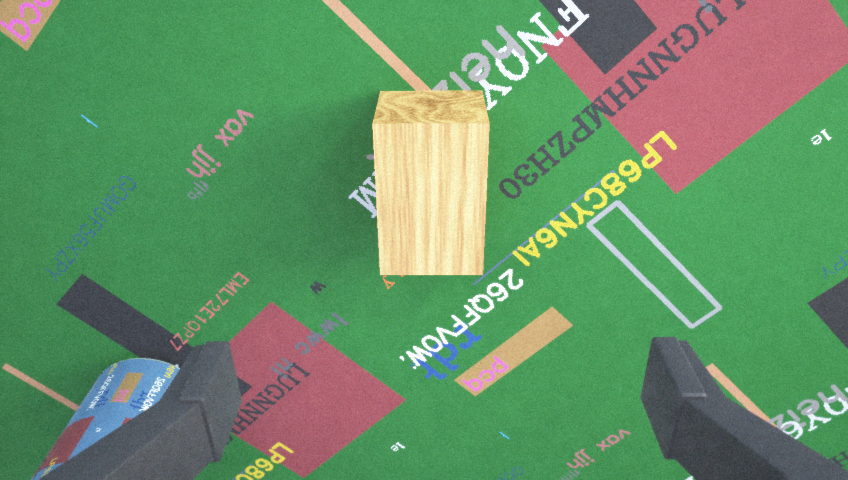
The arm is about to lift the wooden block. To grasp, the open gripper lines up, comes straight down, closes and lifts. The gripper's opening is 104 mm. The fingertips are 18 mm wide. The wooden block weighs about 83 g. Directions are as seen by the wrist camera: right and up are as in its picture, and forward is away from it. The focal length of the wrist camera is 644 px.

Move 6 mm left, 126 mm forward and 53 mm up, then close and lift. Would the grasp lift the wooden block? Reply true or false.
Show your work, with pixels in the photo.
Open fingertips: [303, 196] and [534, 193]
Their height above the table: 21 mm
Way in: clear.
The fingers overlap it by 22 mm from their tips.
Width at the pads: 45 mm
Once gripped, the pads press on it head-on.
Weight: about 83 g
Center of mass: [431, 182], 6 mm horizontally from the middle of where it's gripped
The pads can hold that.
Answer: true

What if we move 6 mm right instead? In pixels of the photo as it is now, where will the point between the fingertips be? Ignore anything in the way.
[461, 370]
